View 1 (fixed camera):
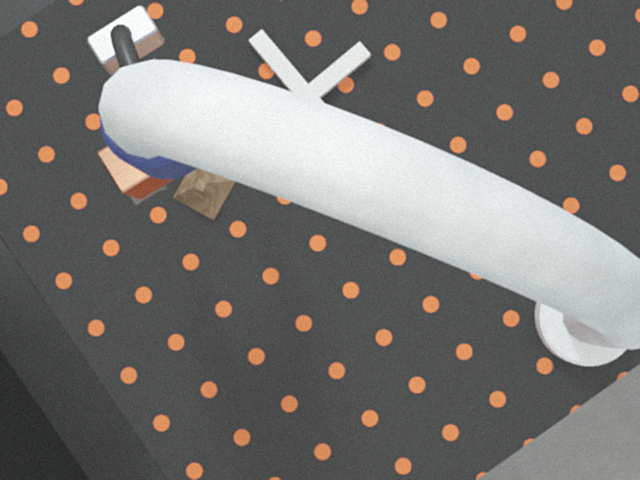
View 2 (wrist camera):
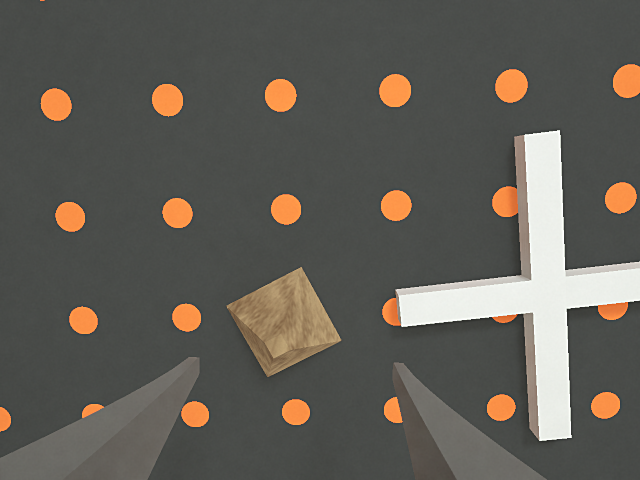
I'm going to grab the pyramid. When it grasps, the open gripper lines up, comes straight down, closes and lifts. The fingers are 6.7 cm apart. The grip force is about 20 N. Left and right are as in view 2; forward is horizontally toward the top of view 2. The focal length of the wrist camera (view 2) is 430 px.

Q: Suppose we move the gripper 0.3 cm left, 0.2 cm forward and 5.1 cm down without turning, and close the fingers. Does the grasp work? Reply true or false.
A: false

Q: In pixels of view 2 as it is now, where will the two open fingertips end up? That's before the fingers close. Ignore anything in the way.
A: (225, 311) and (369, 314)

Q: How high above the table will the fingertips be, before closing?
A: 1.8 cm

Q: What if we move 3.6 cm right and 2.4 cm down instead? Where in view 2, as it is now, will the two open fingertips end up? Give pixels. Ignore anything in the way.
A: (307, 338) and (475, 343)

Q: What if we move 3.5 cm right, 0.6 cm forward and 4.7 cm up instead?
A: (287, 431) and (573, 440)
